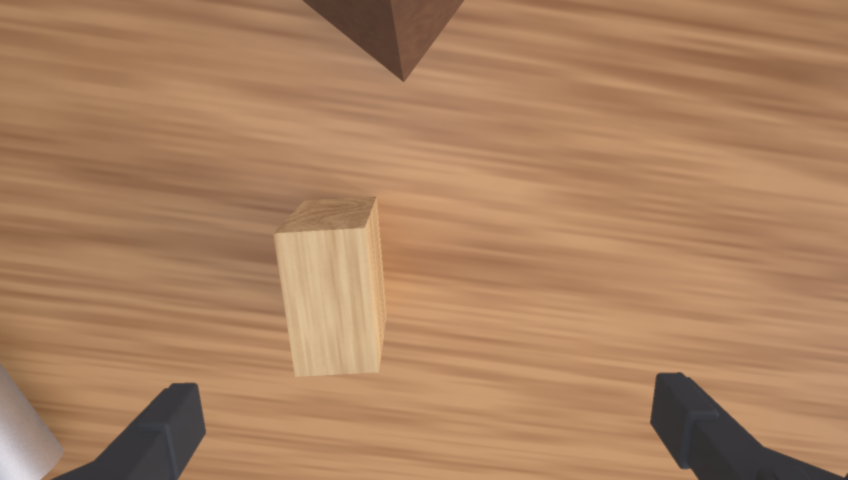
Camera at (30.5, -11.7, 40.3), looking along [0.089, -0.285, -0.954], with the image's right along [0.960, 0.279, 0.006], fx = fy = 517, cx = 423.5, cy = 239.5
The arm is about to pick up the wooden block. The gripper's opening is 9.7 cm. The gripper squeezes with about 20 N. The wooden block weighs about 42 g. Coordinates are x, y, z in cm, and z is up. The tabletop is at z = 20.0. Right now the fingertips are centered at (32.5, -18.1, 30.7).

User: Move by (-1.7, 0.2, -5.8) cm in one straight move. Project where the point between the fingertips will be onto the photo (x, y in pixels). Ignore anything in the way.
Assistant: (376, 277)

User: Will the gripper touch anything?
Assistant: No.

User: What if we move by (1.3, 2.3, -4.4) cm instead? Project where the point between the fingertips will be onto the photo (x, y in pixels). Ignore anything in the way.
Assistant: (492, 255)

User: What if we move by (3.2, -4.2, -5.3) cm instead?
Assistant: (480, 435)

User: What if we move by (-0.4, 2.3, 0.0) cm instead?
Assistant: (439, 305)

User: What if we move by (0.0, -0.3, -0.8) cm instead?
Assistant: (423, 394)
